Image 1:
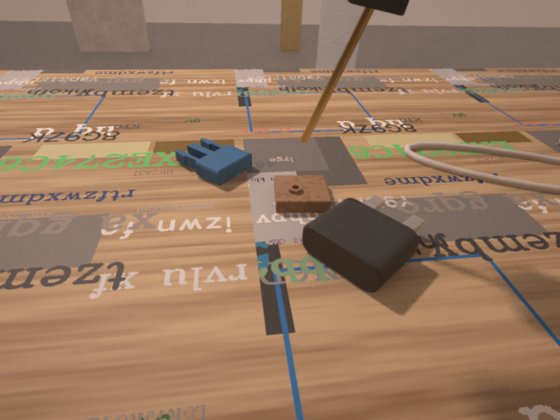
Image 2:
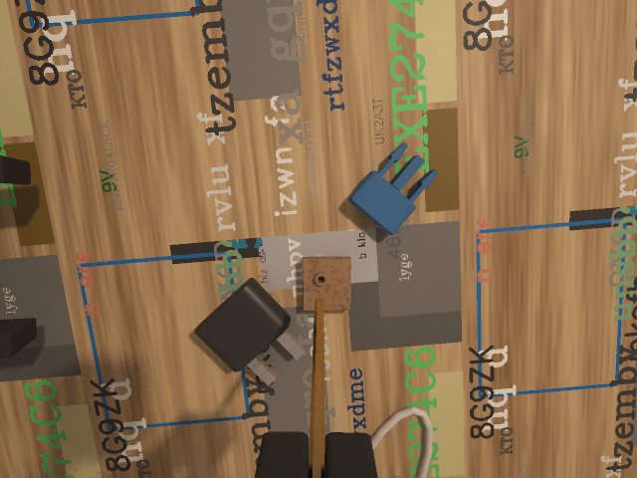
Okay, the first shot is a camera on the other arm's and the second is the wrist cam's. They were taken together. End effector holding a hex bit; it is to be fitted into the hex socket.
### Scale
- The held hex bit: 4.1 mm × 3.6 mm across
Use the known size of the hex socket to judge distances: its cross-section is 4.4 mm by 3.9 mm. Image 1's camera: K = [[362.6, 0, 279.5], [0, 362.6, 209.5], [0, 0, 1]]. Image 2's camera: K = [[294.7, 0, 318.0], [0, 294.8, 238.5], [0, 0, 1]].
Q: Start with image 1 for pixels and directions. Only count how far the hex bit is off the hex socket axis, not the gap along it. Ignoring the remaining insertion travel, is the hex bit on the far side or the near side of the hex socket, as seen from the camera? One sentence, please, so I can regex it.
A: It is on the near side.
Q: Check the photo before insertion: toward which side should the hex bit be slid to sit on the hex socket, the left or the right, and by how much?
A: The left, 2.2 mm
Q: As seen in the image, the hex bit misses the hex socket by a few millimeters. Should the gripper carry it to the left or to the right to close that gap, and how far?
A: To the left, 2.2 mm
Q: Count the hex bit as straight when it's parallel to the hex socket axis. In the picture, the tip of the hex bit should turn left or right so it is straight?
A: right
